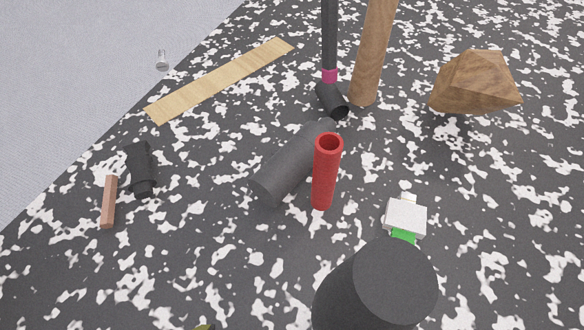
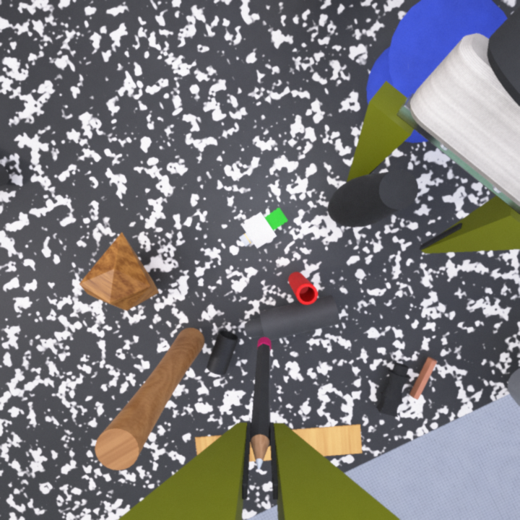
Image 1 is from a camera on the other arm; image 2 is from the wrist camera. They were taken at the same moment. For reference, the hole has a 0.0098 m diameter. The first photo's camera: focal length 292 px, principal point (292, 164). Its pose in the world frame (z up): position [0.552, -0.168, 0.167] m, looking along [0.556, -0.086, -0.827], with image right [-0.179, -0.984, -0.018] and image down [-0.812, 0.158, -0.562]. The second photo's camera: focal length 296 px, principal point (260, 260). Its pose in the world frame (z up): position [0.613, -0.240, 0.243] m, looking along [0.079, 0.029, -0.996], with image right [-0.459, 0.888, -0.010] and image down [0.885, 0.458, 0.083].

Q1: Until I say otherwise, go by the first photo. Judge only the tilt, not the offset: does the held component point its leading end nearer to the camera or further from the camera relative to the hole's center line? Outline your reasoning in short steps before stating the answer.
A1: If it were straight, the held component would be seen about 51° from end-on
It's seen about 58° from end-on
Its tail end leans 58 - 51 = 7° further from the camera, so its leading end points nearer to the camera
Answer: nearer
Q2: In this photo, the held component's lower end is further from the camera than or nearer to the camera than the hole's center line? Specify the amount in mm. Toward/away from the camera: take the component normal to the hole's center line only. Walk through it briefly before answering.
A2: The first photo: leading end at (329, 80), hole at (329, 142)
The second photo: leading end at (264, 342), hole at (307, 294)
Let g be the gap along the axis, d the offset away from the first photo's camera, and s the offset to the right in the first photo
s ≈ -3.6 mm
In the first photo it looks 32.4 mm out along the axis: 0.63 g + 0.78 d + 0.02 s = 32.4
In the second photo it looks -39.4 mm across the axis (right is positive): -0.99 d - 0.11 s = -39.4
Solving: g = 1.8 mm, d = 40.2 mm
Answer: 40.2 mm further
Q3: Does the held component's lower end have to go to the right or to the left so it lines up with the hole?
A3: right
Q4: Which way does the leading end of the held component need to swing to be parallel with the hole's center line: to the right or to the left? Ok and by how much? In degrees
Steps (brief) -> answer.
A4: Leading end at (329, 80)
30 mm back along its center line: (329, 23)
If it were straight, that would be at (335, 27)
The difference has a component of 6.3 px to the left
At about 2.21 px/mm, that's 6.3 / 2.21 = 2.9 mm
Its tail end leans asin(2.9 / 30) = 6° that way, so its leading end points to the right
Answer: 6° left
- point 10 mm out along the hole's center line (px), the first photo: (331, 127)
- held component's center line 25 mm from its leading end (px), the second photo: (263, 365)
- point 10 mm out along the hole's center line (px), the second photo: (309, 297)
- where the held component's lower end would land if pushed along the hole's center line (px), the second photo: (264, 341)
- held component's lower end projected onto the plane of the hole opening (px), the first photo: (329, 84)
